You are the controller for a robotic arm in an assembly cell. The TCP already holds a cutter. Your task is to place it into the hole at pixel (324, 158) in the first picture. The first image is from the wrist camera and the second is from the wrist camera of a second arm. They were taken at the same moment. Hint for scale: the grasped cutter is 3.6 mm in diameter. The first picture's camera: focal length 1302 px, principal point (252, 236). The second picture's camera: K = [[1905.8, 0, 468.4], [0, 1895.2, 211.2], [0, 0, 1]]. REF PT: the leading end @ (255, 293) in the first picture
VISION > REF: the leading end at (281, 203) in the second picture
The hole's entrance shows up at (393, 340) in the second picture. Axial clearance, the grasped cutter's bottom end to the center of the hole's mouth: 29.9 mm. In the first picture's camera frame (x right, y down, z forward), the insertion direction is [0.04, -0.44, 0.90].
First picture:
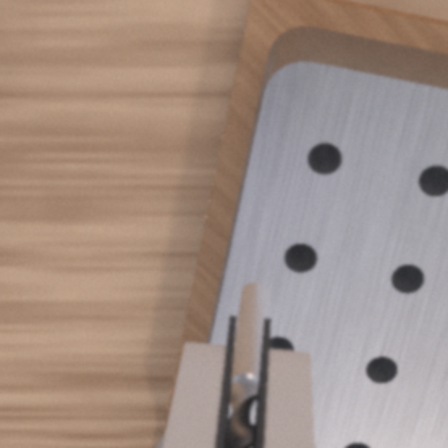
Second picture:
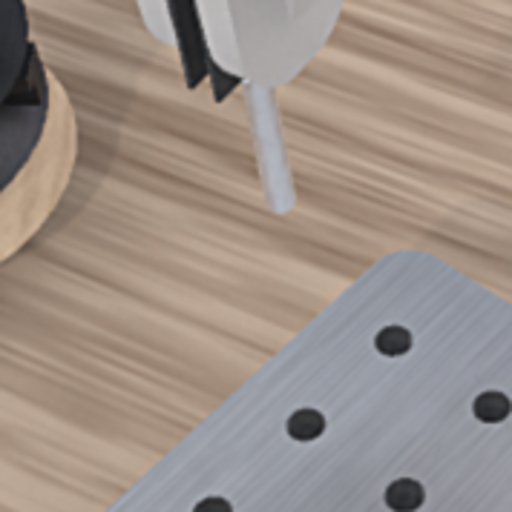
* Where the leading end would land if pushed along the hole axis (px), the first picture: (263, 197)
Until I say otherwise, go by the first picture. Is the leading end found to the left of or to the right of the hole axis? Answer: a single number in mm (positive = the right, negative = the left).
-8.9
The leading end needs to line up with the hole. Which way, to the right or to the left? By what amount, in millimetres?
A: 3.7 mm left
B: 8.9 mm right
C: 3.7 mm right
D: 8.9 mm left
B
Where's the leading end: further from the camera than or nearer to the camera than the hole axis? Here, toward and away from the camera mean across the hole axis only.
Further
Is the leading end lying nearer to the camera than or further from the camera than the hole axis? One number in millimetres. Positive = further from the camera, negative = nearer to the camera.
6.5
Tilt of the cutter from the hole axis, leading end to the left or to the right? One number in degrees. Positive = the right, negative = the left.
1
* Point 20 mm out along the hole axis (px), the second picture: (381, 244)
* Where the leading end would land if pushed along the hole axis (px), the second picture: (309, 350)
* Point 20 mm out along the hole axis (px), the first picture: (326, 216)
